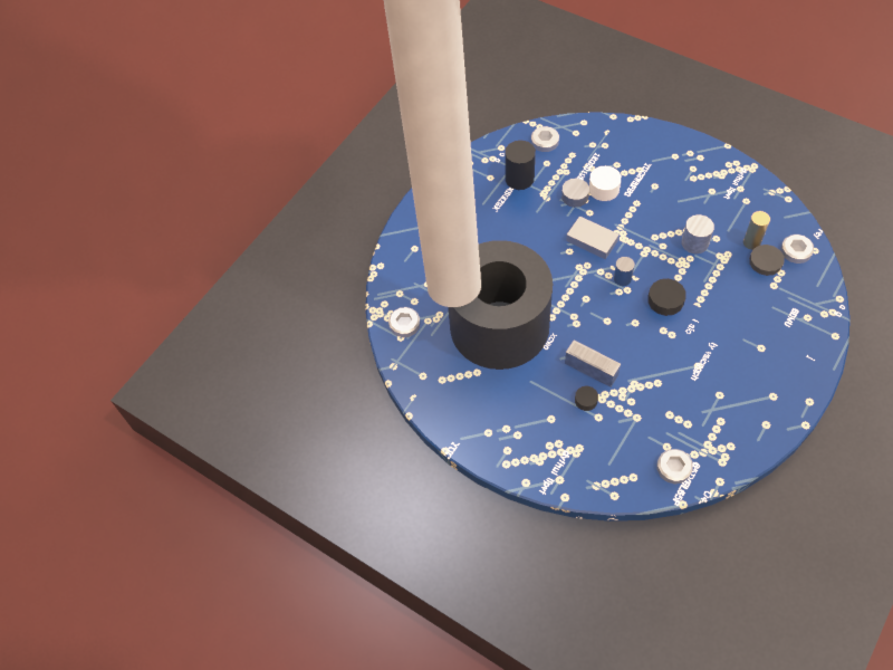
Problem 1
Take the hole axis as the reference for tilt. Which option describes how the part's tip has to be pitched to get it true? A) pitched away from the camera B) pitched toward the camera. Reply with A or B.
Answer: A
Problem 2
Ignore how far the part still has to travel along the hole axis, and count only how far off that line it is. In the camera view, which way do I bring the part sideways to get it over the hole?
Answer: To the right
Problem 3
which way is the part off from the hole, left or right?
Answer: left
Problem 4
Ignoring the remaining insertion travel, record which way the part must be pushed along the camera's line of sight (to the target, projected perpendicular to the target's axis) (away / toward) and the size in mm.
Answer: Away, 1.9 mm
